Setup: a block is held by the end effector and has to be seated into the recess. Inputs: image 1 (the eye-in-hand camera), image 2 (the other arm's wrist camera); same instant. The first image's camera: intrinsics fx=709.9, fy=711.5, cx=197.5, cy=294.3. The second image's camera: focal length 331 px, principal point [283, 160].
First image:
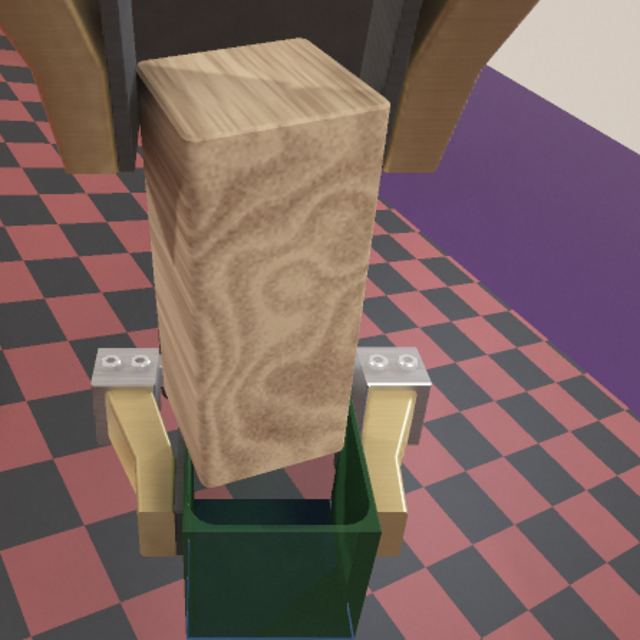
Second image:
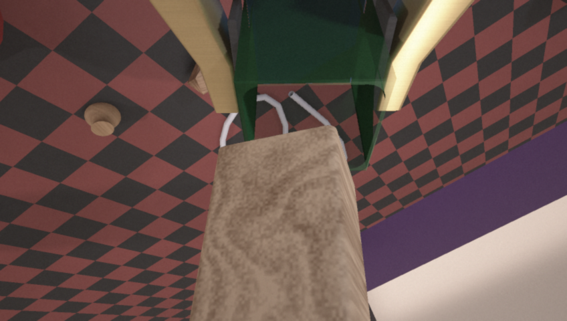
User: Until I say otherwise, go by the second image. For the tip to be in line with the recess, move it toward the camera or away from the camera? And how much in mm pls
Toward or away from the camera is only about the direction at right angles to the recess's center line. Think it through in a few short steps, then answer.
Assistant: The second image: tip at [291, 168], recess at [310, 134]
The first image: tip at [249, 416], recess at [274, 451]
Let g be the gap along the axis, d the offset away from the second image's camera, and s the offset to the right in the second image
s ≈ -5.6 mm
In the second image it looks 8.6 mm out along the axis: 0.76 g + 0.64 d + 0.03 s = 8.6
In the first image it looks 6.4 mm out along the axis: 0.64 g - 0.75 d + 0.15 s = 6.4
Solving: g = 11.4 mm, d = 0.1 mm
Final answer: Toward, 0.1 mm
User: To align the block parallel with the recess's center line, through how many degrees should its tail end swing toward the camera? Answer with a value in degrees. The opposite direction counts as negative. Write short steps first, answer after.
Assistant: Tip at [291, 168]
30 mm back along its center line: [290, 288]
If it were straight, that would be at [294, 287]
The difference has a component of 0.0 px away from the camera
At about 1.32 px/mm, that's 0.0 / 1.32 = 0.0 mm
Its tail end leans asin(0.0 / 30) = 0° that way
Final answer: 0
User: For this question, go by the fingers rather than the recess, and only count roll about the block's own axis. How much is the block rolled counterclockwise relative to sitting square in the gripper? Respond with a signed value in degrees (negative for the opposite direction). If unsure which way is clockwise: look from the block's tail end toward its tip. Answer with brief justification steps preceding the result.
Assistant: Across its tip, its midline runs from [243, 176] to [344, 159]
Square in the fingers, that would run from [238, 168] to [344, 169]
So it's rolled about 18° counterclockwise
Final answer: +18
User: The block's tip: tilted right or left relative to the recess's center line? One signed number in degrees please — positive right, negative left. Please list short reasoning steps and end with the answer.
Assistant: Tip at [291, 168]
30 mm back along its center line: [290, 288]
If it were straight, that would be at [294, 287]
The difference has a component of 3.9 px left
At about 4.81 px/mm, that's 3.9 / 4.81 = 0.8 mm
Its tail end leans asin(0.8 / 30) = 2° that way, so its tip points right
Final answer: +2
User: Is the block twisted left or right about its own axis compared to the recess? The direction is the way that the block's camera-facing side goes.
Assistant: Left
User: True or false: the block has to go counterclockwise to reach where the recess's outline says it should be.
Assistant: False.
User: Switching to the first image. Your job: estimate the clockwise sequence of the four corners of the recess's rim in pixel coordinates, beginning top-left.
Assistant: [191, 390], [345, 390], [374, 524], [188, 524]
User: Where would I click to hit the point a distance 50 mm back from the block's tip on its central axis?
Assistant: [252, 200]
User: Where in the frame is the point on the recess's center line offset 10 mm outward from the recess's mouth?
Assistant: [277, 419]
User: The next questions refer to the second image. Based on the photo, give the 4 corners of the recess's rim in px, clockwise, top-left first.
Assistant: [239, 86], [390, 84], [363, 169], [253, 170]
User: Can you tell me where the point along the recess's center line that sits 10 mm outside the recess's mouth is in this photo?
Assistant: [312, 163]
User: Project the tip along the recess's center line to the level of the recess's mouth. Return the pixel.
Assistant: [290, 135]
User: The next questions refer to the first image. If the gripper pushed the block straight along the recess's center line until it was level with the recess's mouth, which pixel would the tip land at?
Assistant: [247, 452]
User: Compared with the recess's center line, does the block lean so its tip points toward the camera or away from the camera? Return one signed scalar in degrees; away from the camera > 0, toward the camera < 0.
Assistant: 0
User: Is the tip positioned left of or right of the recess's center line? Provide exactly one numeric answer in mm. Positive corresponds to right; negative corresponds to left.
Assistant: -5.6
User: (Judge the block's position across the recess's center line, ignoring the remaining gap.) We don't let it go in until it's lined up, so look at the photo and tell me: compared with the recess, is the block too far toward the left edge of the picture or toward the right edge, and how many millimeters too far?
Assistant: Toward the left edge, 5.6 mm
